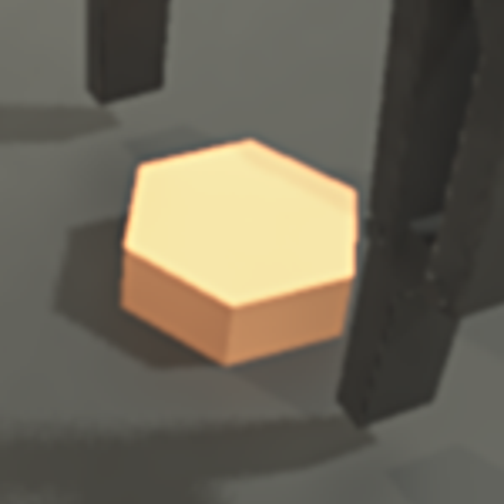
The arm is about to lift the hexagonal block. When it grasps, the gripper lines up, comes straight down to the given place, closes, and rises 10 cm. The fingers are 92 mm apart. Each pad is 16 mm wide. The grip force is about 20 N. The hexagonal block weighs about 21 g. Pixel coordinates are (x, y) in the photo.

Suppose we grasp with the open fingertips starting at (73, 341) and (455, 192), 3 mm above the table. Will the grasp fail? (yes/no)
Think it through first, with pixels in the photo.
Way in: clear.
The fingers overlap it by 13 mm from their tips.
Width at the pads: 47 mm
Once gripped, the pads press on it head-on.
Weight: about 21 g
Center of mass: (238, 248), 2 mm horizontally from the middle of where it's gripped
The pads can hold that.
Answer: no
